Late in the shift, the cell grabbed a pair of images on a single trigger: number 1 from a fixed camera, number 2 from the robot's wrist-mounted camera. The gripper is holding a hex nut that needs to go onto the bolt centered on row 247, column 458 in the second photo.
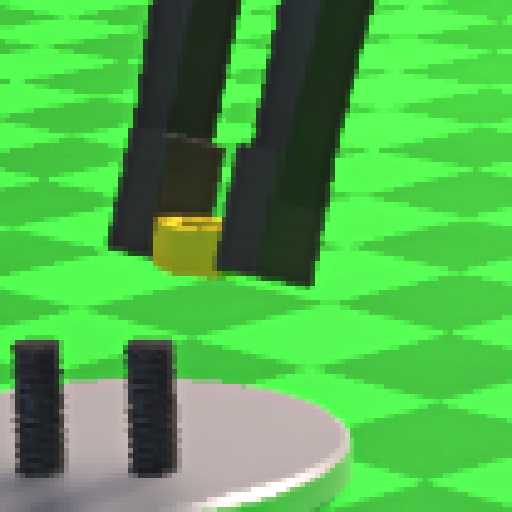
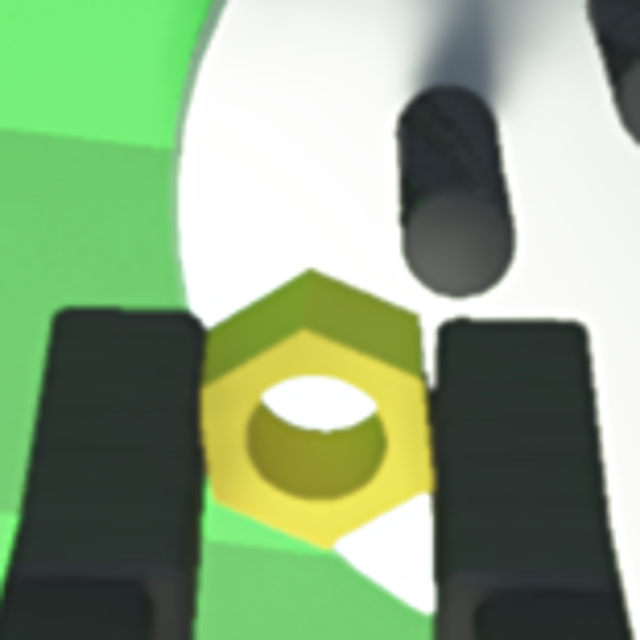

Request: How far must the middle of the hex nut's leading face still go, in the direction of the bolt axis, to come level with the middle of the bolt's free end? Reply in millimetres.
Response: 11 mm
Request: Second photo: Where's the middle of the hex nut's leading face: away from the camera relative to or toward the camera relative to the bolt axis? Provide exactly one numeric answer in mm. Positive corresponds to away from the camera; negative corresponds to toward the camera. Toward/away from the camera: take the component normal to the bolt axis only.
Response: 2
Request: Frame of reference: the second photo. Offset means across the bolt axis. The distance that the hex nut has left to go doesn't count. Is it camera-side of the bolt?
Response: No.
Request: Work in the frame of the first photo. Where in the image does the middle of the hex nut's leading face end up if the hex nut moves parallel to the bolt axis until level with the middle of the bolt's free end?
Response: (203, 346)
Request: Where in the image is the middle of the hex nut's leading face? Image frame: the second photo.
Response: (322, 368)
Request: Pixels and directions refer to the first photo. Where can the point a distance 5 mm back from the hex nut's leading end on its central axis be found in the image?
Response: (203, 236)
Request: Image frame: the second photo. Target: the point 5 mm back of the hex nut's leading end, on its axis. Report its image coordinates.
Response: (317, 421)
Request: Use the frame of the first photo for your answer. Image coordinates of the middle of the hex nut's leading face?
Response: (200, 270)
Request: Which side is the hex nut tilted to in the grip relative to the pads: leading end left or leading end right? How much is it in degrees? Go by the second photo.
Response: 2.0° right
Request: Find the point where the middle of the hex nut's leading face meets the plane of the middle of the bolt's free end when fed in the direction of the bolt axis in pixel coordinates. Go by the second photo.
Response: (324, 282)
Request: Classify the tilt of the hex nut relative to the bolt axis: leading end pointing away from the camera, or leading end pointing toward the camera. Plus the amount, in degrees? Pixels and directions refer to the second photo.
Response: 7.8° toward
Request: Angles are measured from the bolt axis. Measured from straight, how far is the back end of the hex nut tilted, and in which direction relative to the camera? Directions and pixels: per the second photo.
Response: 7.8°, away from the camera
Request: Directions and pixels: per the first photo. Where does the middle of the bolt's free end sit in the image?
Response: (149, 342)
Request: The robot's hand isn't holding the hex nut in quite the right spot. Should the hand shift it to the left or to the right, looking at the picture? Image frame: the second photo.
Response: It should shift it to the right.
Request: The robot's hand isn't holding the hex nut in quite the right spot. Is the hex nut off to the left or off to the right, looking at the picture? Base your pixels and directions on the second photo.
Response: It's off to the left.
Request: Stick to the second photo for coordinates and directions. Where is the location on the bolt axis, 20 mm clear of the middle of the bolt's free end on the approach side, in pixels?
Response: (475, 404)
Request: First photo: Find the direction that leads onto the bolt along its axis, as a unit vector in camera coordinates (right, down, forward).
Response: [0.04, 1.00, 0.01]
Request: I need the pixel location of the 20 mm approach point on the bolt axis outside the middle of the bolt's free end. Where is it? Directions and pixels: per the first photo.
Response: (143, 207)
